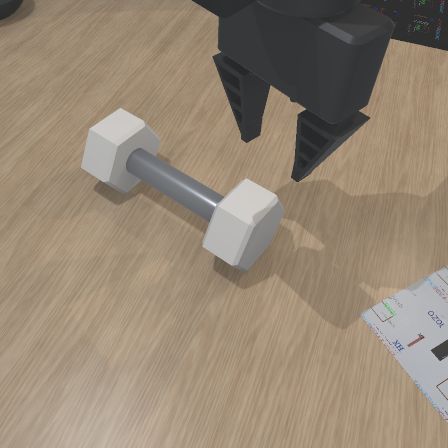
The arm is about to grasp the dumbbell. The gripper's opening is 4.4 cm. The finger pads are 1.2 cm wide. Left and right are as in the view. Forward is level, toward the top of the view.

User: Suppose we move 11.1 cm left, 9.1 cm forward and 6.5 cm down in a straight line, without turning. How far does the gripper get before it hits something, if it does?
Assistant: About 11.0 cm
